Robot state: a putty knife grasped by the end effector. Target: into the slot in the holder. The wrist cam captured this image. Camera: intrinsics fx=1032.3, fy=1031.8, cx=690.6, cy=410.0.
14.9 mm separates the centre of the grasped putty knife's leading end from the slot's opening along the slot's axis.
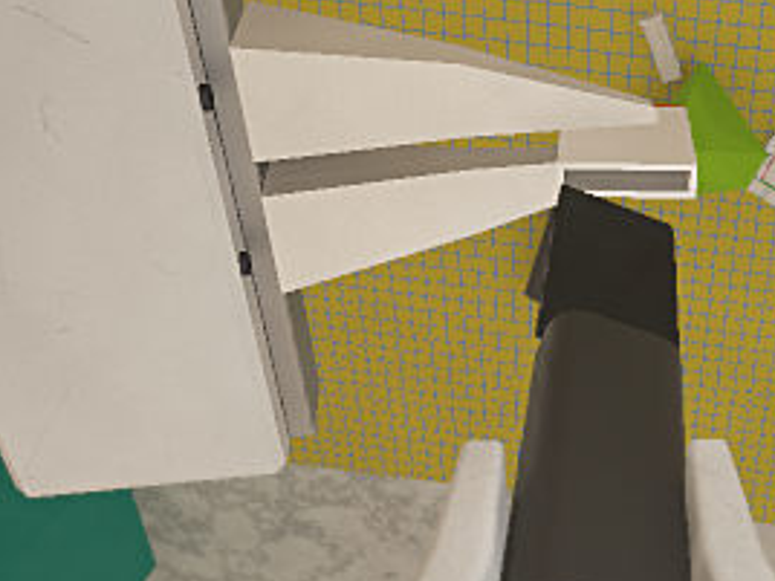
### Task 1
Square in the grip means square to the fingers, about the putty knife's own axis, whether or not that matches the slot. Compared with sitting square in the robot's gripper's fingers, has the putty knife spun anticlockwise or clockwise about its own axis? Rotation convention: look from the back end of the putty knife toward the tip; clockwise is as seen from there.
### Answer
Clockwise
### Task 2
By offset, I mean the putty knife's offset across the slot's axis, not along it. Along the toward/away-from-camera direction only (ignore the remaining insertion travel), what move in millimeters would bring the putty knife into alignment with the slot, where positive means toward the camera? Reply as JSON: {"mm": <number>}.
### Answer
{"mm": -2}
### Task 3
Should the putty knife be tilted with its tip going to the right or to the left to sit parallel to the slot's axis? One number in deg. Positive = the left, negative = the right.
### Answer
2
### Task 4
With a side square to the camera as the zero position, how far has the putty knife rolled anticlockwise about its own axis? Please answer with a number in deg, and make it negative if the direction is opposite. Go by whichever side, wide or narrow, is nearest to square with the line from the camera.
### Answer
-18
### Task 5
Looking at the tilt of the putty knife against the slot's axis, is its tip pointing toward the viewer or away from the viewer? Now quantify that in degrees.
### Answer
0 deg
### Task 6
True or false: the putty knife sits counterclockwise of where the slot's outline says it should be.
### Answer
False.
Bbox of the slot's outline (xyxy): [563, 168, 690, 192]
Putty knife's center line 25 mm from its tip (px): [613, 272]
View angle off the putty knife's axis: 26 deg
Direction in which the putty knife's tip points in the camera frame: [-0.03, -0.60, 0.80]
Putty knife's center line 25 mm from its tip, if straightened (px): [619, 272]
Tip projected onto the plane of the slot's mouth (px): [615, 173]
